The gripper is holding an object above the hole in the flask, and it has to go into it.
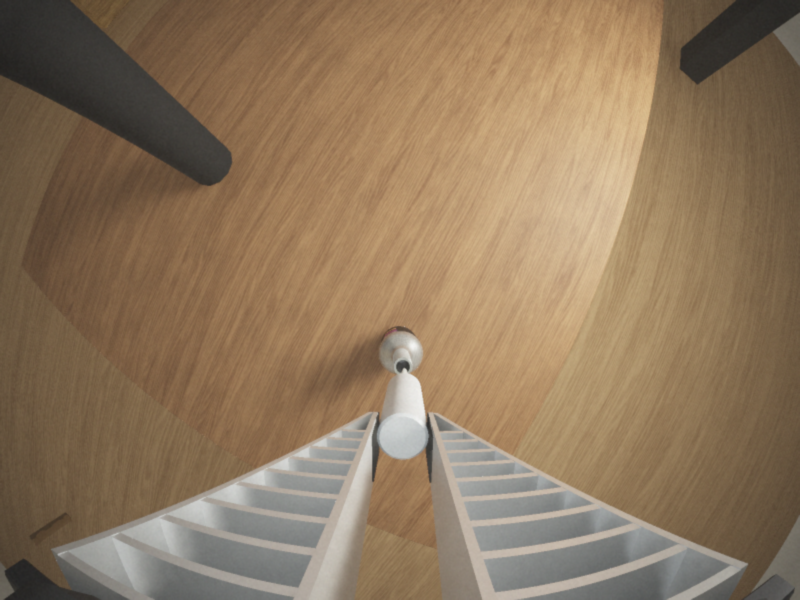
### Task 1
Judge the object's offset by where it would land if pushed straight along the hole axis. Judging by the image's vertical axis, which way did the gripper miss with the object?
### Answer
Up
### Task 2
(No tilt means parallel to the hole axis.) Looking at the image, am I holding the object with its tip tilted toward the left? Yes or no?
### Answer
No
